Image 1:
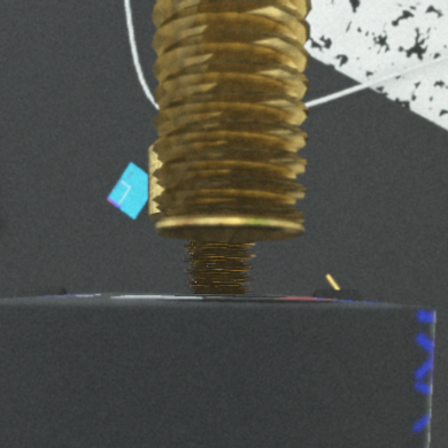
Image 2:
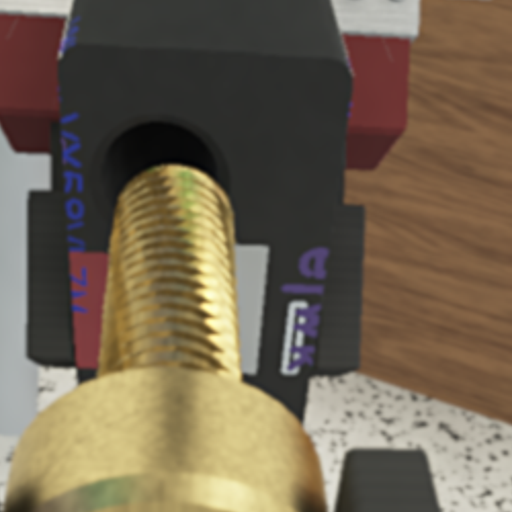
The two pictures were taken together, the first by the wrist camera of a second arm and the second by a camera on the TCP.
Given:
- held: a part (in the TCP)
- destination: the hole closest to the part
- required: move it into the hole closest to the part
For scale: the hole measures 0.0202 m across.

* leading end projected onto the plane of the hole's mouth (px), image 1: (228, 300)
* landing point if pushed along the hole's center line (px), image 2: (174, 193)
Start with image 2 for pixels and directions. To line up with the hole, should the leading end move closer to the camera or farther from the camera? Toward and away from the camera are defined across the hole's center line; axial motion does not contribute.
closer
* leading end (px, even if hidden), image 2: (173, 218)
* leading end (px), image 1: (229, 235)
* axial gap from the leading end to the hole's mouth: 8.3 mm
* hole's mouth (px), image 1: (248, 300)
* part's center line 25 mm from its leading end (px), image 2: (171, 302)
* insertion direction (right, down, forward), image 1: [-0.01, 0.99, 0.10]
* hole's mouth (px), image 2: (159, 184)
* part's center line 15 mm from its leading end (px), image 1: (230, 115)
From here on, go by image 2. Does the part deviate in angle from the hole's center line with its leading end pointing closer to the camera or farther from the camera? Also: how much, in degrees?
0°
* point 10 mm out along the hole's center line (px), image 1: (249, 221)
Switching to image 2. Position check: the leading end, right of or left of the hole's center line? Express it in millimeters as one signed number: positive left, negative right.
-2.5
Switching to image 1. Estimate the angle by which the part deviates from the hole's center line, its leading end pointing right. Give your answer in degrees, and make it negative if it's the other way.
0
